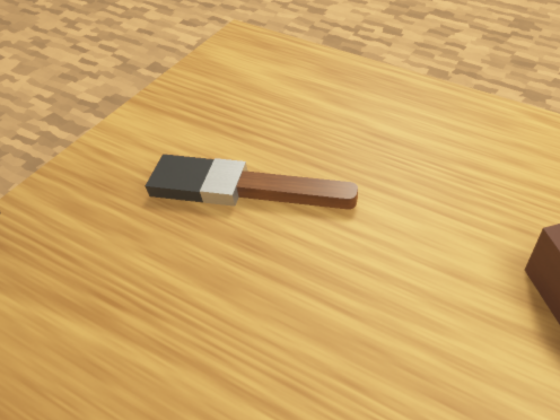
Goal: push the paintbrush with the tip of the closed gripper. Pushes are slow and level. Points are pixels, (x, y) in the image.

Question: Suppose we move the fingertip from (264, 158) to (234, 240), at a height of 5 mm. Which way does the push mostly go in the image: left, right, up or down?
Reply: down

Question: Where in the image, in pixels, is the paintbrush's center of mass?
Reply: (239, 183)

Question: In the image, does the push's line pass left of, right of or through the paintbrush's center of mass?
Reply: Right of it

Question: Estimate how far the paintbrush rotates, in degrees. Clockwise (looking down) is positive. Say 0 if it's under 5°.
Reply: 49
